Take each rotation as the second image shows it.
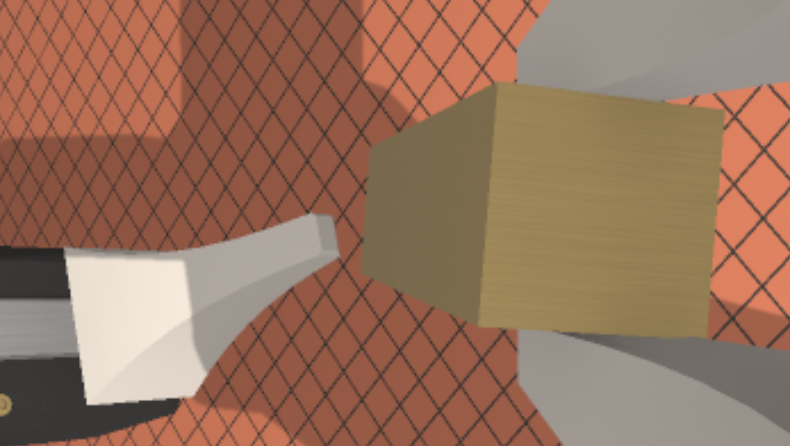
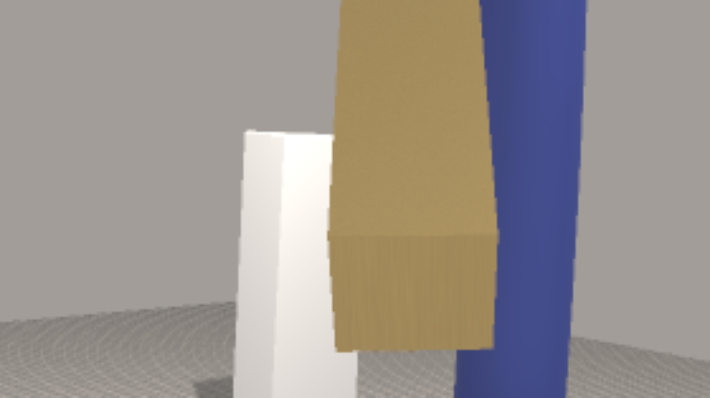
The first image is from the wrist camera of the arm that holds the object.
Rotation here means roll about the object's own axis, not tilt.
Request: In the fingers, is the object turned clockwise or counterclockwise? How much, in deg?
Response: 5° counterclockwise

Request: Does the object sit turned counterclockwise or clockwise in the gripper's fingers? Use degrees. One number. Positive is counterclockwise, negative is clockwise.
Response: 5
